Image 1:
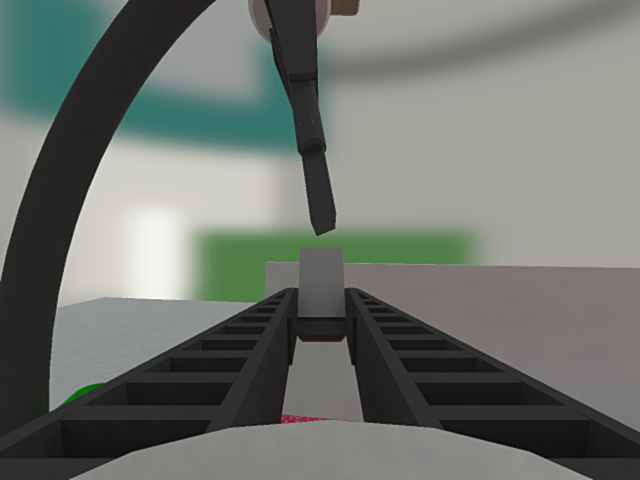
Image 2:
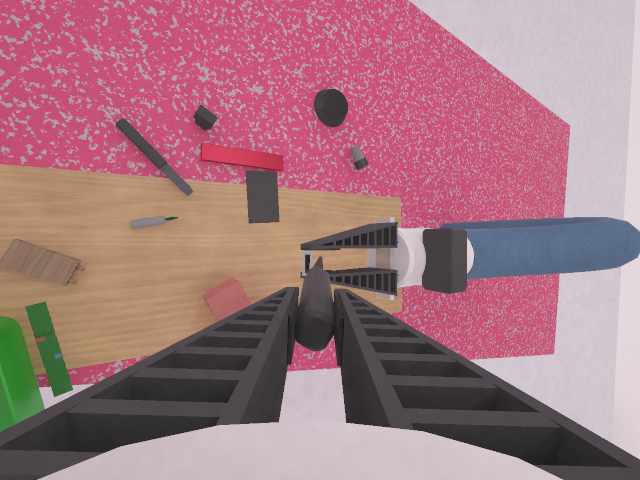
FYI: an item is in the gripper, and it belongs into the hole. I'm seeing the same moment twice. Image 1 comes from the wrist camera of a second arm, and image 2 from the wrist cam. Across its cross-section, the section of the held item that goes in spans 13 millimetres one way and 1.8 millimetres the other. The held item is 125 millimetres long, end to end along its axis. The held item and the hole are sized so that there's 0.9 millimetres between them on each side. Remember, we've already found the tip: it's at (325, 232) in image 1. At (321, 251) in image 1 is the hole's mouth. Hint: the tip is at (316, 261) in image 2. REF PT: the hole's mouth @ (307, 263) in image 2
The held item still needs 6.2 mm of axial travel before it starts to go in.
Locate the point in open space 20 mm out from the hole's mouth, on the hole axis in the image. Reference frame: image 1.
(321, 215)

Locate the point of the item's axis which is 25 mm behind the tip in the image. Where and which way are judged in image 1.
(318, 189)

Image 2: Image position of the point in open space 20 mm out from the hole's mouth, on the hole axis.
(306, 265)

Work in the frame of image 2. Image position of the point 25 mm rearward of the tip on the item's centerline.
(316, 269)

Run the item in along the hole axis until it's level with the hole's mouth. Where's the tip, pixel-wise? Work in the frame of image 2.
(316, 261)

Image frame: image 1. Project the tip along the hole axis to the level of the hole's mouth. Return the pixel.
(325, 244)

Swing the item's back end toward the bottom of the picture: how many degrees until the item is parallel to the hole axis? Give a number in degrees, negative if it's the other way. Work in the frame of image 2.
-7.4

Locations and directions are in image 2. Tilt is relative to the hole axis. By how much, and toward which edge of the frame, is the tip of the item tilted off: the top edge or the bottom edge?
7.4° toward the top edge

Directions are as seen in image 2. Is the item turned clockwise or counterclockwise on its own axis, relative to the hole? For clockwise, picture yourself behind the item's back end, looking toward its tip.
clockwise

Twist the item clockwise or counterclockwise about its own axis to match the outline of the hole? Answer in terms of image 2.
counterclockwise

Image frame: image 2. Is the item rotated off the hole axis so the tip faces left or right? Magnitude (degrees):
1.0° right

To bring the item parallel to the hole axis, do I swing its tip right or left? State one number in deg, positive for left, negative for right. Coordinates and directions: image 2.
1.0

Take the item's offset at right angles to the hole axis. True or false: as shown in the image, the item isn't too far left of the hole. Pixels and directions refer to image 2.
True

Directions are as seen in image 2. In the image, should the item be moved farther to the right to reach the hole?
No

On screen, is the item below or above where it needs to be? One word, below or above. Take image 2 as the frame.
above

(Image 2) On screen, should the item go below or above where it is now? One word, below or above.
below

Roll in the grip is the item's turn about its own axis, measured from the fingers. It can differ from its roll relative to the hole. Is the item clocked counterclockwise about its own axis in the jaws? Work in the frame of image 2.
no

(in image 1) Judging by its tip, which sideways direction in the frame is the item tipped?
Right
